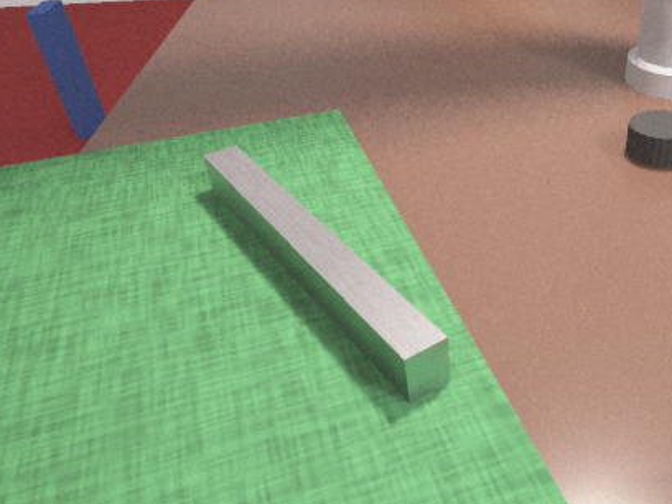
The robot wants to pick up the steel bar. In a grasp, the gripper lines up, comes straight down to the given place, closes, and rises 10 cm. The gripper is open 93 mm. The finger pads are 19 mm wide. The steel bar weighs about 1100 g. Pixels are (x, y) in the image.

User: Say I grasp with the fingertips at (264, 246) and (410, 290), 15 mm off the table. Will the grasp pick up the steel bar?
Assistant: No
